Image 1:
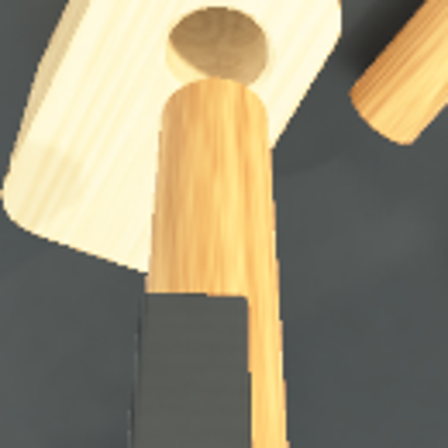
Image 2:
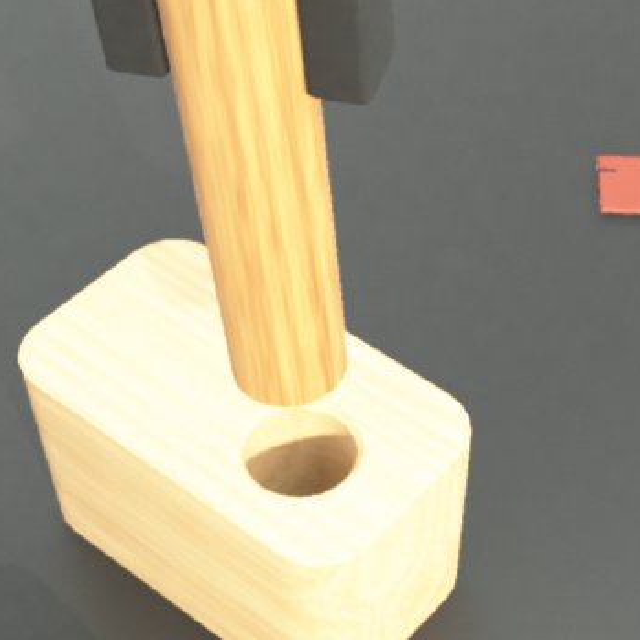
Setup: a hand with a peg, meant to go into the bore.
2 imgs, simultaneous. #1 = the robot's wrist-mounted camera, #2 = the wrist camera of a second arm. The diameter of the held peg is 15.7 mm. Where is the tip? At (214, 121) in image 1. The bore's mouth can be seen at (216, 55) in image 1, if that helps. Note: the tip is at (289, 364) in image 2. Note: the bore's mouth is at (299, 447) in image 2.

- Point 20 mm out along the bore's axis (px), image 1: (216, 129)
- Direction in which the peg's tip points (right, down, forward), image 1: [-0.01, -0.51, 0.86]
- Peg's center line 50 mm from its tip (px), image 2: (238, 30)
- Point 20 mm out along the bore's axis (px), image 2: (294, 350)
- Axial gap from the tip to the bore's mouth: 17 mm
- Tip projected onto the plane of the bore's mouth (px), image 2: (294, 444)
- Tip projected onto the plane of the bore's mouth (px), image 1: (214, 60)
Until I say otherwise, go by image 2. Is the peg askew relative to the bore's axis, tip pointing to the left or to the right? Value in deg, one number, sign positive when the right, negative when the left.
4
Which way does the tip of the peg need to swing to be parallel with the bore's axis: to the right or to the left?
Left
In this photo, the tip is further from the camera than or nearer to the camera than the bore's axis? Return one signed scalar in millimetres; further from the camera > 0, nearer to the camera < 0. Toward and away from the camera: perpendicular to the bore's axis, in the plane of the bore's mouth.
1
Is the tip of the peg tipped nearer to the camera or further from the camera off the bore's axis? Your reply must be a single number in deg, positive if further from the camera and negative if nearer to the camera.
-1
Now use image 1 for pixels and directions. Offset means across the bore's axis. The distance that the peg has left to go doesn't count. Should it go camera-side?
Yes.
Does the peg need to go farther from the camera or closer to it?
Closer to the camera, by 1 mm.
